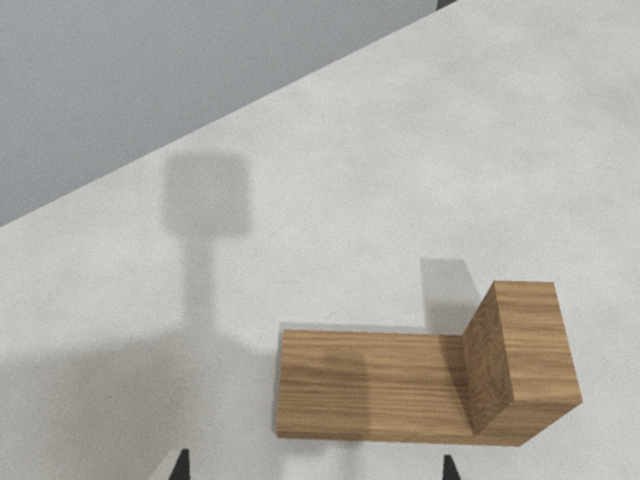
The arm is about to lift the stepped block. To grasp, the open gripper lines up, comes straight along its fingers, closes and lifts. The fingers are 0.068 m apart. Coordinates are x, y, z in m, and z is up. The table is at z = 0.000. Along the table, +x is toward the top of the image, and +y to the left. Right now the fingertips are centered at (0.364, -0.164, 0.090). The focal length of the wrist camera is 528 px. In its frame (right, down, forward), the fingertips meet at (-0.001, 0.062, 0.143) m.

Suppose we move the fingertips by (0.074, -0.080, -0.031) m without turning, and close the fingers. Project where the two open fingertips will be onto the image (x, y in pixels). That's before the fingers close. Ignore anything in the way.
(431, 283) and (602, 287)

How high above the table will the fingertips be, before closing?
0.059 m

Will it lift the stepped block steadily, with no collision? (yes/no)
yes

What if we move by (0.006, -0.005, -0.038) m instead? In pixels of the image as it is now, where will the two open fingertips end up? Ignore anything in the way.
(230, 469) and (431, 473)
